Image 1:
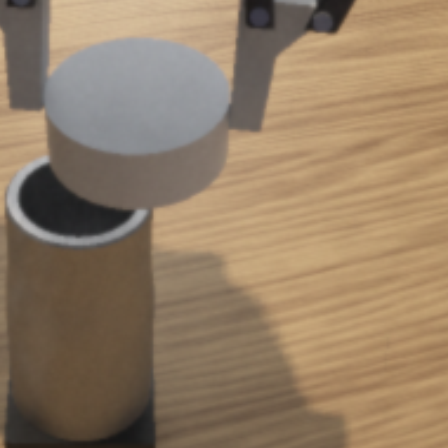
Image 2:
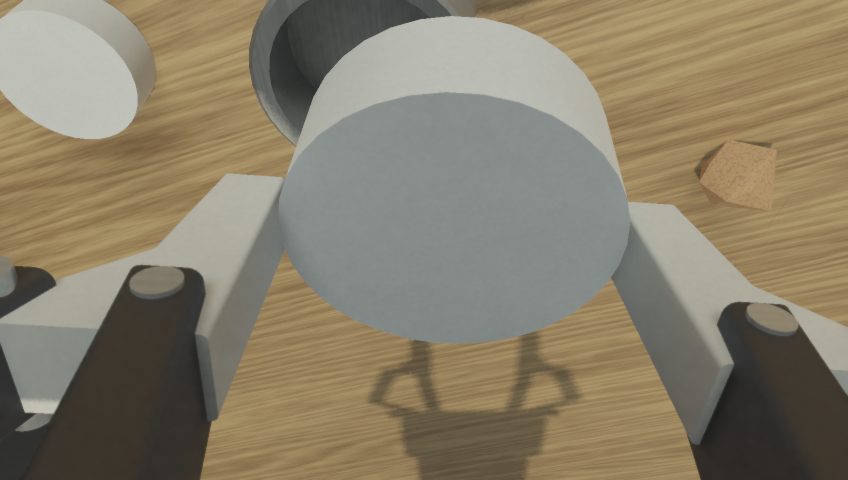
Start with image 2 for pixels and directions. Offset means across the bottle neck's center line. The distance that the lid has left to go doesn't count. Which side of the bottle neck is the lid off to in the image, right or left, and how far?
Right, 16.0 mm
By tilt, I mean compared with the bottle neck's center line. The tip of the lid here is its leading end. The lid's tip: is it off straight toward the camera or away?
Toward, by 2°.
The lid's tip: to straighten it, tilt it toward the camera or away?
Away, by 2°.
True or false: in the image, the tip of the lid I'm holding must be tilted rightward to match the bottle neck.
False
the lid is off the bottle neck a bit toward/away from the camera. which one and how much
away, 1.0 mm
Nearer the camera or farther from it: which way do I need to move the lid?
Nearer the camera.
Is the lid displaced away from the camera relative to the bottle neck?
Yes
